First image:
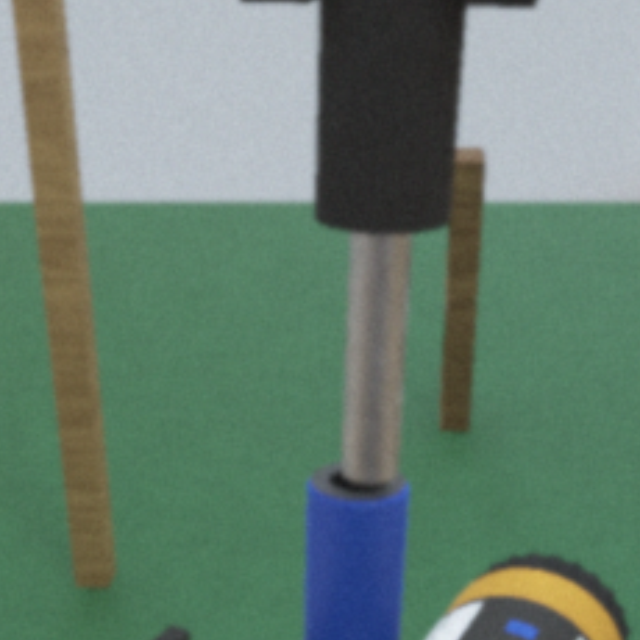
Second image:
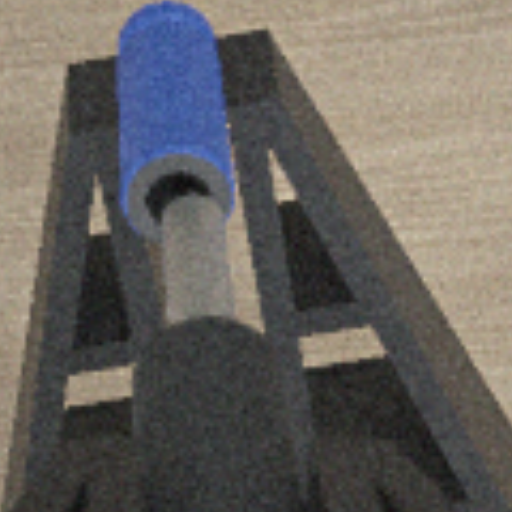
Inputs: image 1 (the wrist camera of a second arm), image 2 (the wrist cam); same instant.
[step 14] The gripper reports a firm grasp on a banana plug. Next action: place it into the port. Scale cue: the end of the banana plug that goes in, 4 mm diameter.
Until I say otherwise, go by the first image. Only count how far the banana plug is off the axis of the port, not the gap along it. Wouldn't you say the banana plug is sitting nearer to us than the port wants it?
Yes
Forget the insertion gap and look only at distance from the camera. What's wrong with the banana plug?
Too close to the camera.
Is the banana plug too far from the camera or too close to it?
Too close to the camera, by 1 mm.
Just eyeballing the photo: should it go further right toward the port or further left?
It should go further left.
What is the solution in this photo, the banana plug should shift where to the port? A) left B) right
A
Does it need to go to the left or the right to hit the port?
left
